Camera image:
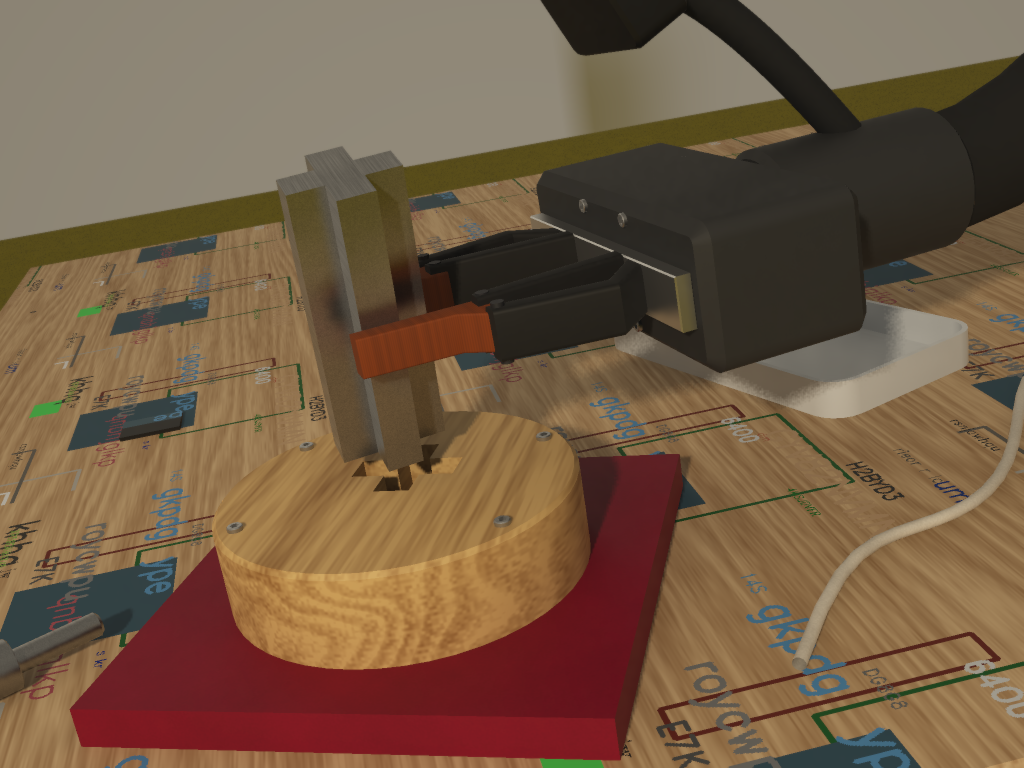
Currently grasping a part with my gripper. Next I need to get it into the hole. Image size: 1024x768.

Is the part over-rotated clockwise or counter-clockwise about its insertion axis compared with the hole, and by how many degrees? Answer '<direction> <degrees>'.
counter-clockwise 34
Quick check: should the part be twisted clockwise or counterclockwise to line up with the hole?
clockwise
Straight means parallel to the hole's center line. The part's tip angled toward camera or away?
away
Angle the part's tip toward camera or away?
toward
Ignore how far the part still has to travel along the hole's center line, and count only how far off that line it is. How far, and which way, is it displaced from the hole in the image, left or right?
4.0 mm left
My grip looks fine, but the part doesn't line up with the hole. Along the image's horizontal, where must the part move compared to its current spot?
To the right of it.
